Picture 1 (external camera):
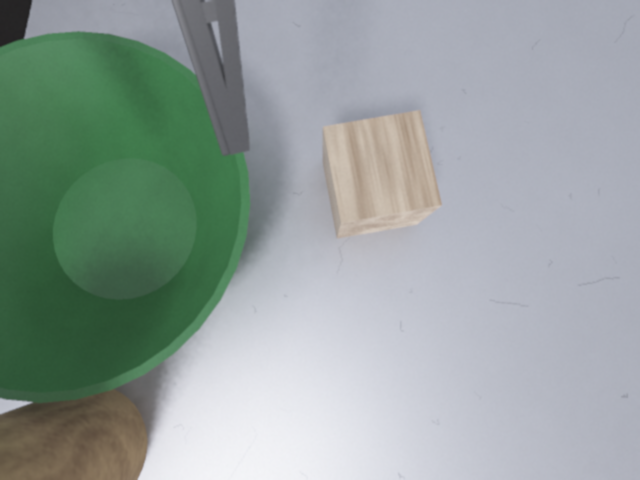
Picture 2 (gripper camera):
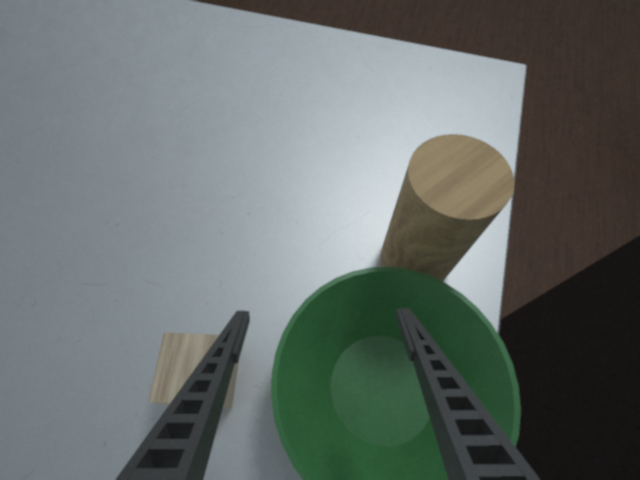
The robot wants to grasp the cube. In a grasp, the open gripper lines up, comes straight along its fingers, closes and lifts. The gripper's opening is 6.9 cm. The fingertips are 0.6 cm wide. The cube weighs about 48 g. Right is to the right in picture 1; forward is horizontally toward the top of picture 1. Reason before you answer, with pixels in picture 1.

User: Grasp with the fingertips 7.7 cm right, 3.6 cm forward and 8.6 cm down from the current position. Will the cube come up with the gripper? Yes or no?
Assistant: Open fingertips: (295, 180) and (443, 147)
Their height above the table: 3.3 cm
Way in: clear.
The fingers overlap it by 1.8 cm from their tips.
Width at the pads: 4.3 cm
Once gripped, the pads press on it head-on.
Weight: about 48 g
Center of mass: (374, 180)
The pads can hold that.
Answer: Yes
